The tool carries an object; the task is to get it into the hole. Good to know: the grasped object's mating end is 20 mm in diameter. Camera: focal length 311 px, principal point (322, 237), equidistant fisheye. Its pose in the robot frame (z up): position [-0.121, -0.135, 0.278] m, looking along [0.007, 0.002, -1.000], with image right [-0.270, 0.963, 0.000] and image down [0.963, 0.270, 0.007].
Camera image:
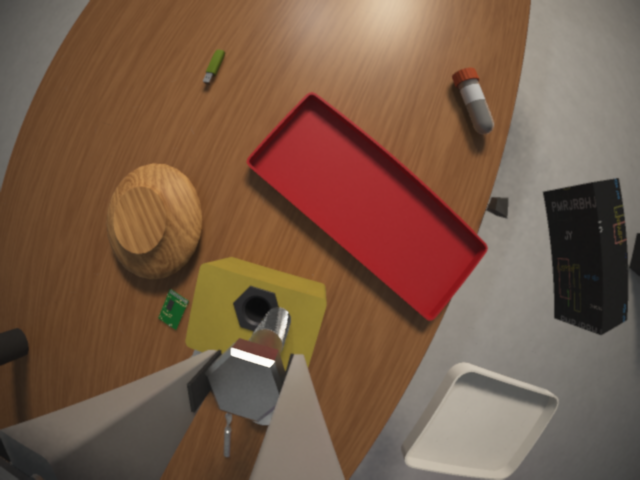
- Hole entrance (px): (256, 310)
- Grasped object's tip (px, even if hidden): (278, 319)
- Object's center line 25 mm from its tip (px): (274, 328)
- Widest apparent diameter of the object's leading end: 24 px
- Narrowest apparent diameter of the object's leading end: 22 px
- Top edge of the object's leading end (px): (278, 307)
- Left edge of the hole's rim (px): (244, 310)
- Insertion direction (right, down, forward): [0.00, -0.01, 1.00]
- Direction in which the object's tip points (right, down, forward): [-0.01, 0.01, 1.00]
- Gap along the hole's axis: 0.35 cm
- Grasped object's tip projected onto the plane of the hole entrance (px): (279, 318)
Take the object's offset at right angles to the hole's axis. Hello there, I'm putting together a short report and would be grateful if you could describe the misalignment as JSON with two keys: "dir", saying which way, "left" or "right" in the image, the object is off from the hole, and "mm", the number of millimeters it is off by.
{"dir": "right", "mm": 17.6}
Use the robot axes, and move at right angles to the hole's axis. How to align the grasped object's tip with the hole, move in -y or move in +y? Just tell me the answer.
-y
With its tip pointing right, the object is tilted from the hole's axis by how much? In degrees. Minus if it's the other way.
-1
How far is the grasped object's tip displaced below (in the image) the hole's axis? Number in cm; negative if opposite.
0.54
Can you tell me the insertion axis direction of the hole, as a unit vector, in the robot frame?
[0.00, 0.00, -1.00]
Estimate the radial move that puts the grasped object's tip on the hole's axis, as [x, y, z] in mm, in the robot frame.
[-0.4, -18.4, 0.0]
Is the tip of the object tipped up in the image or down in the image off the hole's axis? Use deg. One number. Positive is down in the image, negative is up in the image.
1
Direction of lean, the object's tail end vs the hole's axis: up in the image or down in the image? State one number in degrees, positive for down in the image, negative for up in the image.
-1
